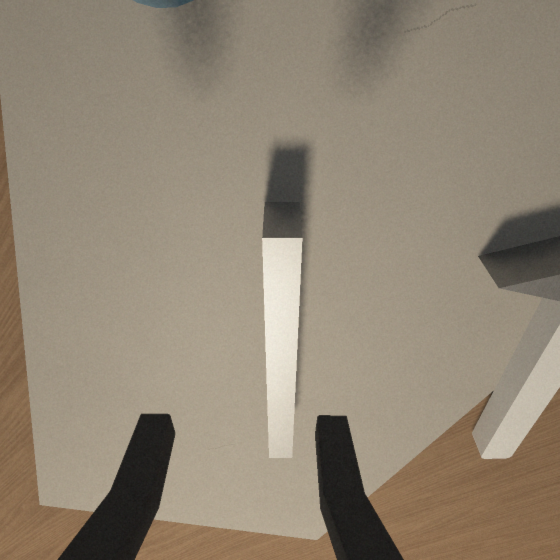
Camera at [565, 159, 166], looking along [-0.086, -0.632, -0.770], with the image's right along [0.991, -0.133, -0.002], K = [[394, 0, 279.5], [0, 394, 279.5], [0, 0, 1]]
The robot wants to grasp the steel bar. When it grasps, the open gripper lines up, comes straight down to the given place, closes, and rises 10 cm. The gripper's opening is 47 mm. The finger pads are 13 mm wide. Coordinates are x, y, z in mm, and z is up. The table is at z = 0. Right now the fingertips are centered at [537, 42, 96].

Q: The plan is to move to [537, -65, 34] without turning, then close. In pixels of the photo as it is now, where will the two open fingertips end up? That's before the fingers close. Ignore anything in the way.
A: [245, 423] and [320, 423]

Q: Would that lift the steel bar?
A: No
